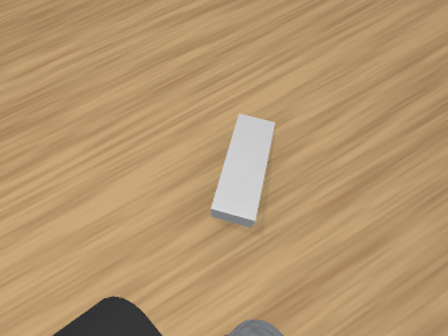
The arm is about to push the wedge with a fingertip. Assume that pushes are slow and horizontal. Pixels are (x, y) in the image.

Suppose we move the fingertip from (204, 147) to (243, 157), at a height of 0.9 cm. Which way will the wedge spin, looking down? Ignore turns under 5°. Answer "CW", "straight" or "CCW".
CW

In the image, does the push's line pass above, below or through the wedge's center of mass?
Above it

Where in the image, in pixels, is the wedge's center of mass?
(241, 178)
